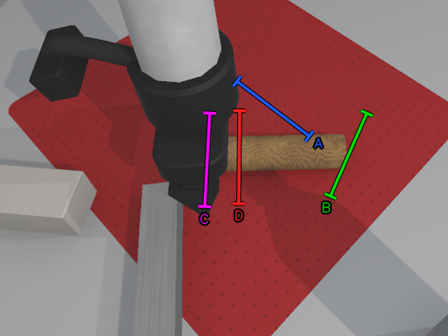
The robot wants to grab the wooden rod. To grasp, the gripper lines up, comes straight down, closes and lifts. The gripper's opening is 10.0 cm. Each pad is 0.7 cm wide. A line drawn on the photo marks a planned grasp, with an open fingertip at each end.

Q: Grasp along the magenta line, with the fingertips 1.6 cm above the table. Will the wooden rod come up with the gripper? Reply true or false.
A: true
